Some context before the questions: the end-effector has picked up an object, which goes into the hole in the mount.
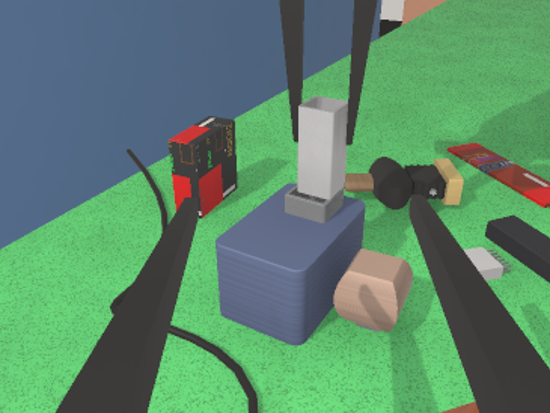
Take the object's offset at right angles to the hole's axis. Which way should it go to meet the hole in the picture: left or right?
Left
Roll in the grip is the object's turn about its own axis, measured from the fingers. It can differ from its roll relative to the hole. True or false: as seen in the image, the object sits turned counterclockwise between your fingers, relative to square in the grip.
False
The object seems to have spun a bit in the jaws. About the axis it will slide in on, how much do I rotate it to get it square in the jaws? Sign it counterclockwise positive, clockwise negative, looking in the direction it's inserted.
21°
